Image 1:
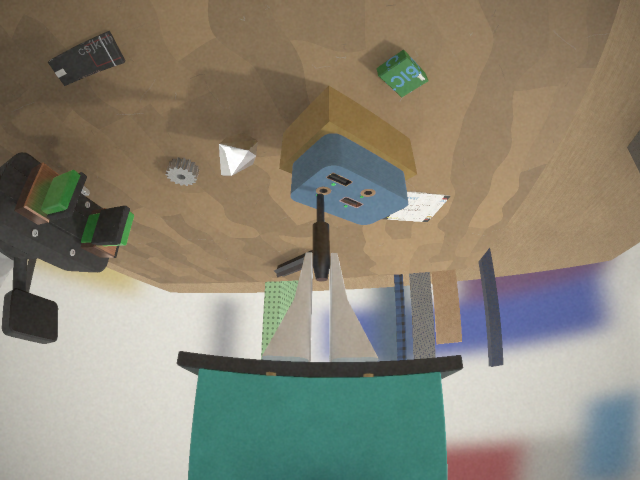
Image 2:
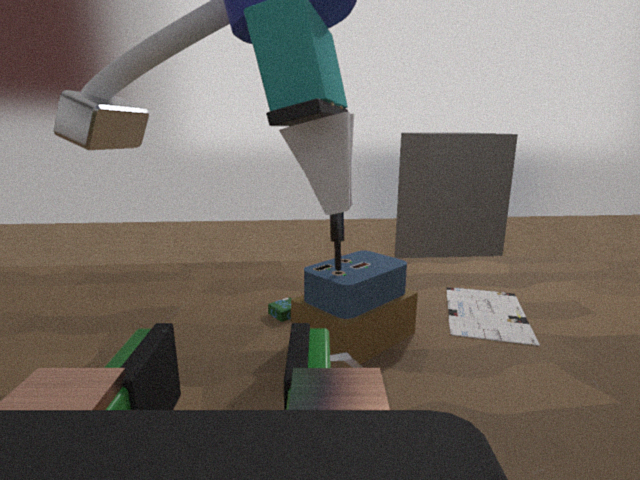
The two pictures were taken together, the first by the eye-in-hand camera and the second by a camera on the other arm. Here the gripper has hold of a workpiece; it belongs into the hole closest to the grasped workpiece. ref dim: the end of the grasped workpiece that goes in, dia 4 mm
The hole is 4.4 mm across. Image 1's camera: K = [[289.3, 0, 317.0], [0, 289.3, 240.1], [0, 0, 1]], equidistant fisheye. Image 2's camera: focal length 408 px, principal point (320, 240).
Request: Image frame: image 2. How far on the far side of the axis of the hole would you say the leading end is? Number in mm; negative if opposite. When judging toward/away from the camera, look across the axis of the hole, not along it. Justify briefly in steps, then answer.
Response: Image 2: leading end at (338, 270), hole at (338, 273)
Image 1: leading end at (320, 194), hole at (323, 190)
Let g be the gap along the axis, d the offset away from image 2's camera, and s the offset to the right in image 2
s ≈ -0.2 mm
In image 2 it looks 1.7 mm out along the axis: 0.94 g + 0.34 d = 1.7
In image 1 it looks -1.7 mm across the axis (right is positive): 0.99 d + 0.13 s = -1.7
Solving: g = 2.4 mm, d = -1.7 mm
Answer: -1.7

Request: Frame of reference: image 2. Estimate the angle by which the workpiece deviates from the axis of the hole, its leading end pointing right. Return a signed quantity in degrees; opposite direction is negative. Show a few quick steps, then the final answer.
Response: Leading end at (338, 270)
30 mm back along its center line: (336, 220)
If it were straight, that would be at (338, 220)
The difference has a component of 2.1 px left
At about 1.75 px/mm, that's 2.1 / 1.75 = 1.2 mm
Its rear end leans asin(1.2 / 30) = 2° that way, so its leading end points right
Answer: 2

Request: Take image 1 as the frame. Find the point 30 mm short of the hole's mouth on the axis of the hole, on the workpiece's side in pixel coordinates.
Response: (323, 244)

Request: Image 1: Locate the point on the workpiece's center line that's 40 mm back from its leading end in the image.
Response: (321, 268)

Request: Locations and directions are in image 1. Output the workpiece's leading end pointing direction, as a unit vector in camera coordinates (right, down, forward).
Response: [-0.01, -0.91, 0.42]

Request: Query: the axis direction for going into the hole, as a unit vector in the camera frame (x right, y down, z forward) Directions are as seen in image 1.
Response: [0.02, -0.92, 0.38]

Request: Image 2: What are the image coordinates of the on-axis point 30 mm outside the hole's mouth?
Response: (339, 223)

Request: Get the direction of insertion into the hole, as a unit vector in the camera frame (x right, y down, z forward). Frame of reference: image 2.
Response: [0.00, 0.96, 0.27]

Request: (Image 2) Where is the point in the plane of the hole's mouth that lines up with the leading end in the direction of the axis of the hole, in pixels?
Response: (338, 274)

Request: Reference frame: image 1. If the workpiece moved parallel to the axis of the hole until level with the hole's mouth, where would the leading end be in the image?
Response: (320, 190)

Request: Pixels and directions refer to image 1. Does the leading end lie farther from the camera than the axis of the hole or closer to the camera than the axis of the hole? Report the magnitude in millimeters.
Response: 0.0 mm

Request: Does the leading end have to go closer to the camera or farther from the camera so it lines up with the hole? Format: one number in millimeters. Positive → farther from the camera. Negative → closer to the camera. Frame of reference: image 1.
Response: 0.0
